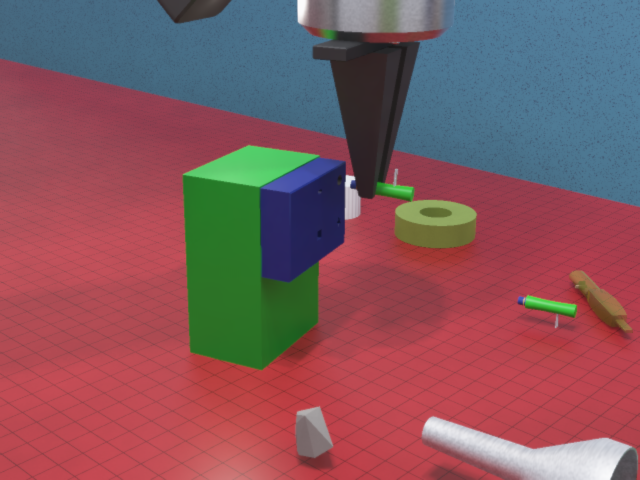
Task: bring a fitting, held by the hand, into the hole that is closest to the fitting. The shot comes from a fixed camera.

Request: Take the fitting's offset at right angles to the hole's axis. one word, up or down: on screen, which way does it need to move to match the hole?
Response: up
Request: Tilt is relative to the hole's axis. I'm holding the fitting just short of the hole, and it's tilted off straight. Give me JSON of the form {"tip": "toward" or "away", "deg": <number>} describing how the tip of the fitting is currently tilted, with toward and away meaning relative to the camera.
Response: {"tip": "toward", "deg": 9}
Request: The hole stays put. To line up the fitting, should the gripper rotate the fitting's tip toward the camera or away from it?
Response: Rotate the tip 9° away from the camera.
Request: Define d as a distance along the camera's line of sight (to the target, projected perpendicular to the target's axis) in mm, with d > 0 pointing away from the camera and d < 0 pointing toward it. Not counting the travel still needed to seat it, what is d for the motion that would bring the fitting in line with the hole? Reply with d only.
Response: 3.9
